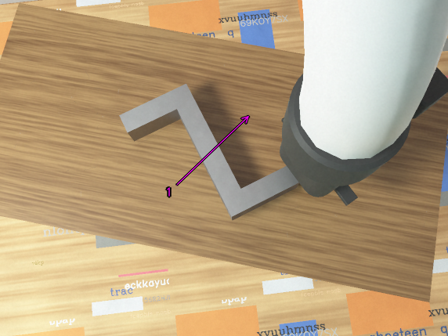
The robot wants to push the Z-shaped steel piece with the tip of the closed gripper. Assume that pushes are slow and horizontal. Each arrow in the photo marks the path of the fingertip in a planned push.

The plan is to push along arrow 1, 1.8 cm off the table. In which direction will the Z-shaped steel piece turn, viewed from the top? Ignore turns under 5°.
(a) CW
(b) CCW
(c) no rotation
b
